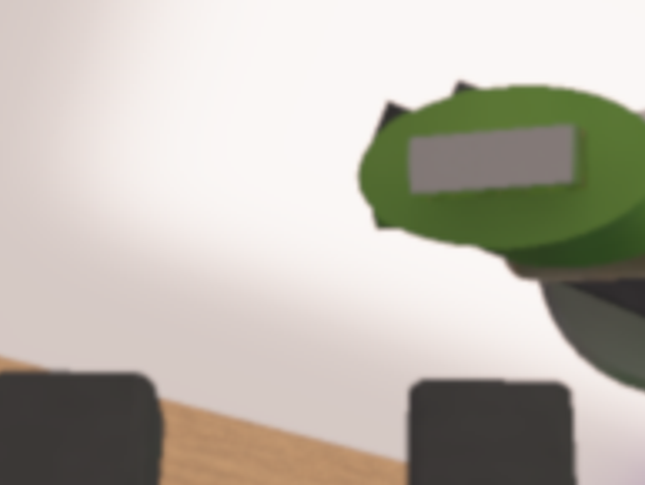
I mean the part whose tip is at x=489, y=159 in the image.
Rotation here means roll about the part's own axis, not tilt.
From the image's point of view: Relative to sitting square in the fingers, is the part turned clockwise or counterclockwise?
counterclockwise

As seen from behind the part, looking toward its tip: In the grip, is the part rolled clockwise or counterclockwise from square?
clockwise

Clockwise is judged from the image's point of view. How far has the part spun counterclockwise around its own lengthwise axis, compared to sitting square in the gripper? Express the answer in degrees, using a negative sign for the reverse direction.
25
